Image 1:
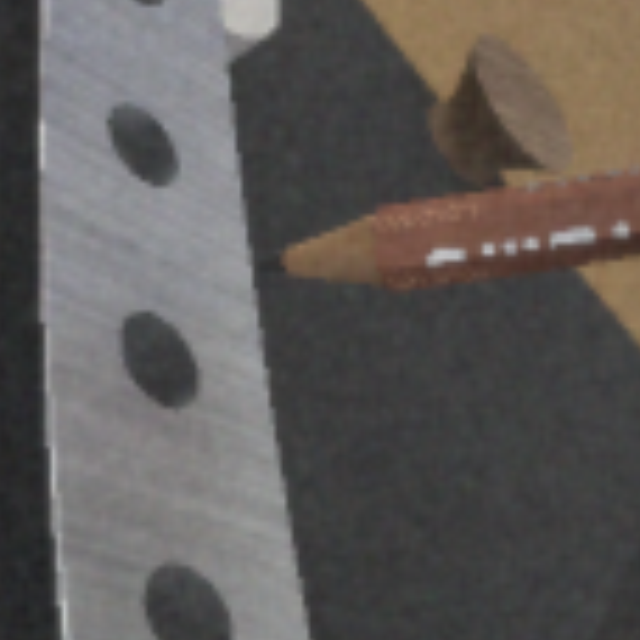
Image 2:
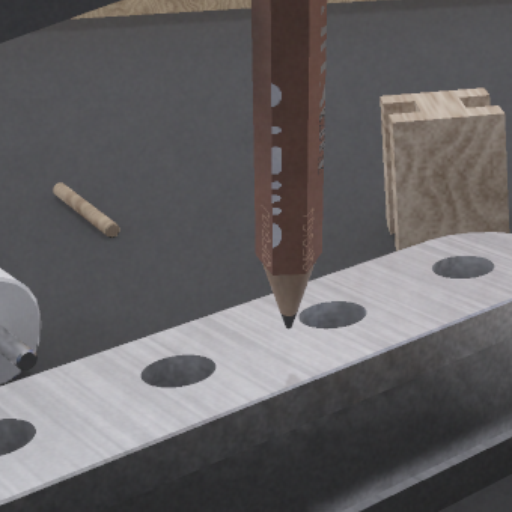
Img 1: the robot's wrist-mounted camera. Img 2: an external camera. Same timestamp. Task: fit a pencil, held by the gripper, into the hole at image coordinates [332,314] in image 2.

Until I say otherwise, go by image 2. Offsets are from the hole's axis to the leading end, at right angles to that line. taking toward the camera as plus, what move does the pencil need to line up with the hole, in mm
-18.4 mm
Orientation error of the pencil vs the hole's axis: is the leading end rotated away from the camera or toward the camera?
Away
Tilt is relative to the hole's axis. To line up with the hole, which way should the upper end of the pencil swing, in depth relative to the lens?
Away from the lens
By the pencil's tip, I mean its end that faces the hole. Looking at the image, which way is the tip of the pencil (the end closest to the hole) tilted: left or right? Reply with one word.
left
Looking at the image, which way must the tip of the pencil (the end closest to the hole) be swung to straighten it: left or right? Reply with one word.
right
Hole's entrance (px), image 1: (143, 144)
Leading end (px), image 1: (257, 265)
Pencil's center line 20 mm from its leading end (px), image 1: (418, 244)
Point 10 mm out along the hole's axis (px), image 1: (199, 104)
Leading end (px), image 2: (288, 326)
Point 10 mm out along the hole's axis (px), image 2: (329, 259)
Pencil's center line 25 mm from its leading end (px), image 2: (288, 209)
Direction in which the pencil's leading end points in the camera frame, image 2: [-0.06, 0.83, 0.55]
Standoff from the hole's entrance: 6.3 mm
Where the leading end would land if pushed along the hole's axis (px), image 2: (291, 364)
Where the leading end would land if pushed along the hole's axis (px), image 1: (220, 289)
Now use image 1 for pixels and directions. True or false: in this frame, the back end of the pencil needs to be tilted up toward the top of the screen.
True
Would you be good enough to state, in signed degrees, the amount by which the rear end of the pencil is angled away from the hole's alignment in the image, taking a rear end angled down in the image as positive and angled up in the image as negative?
+24°
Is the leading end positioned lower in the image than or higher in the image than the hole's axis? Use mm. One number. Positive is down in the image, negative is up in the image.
19.4
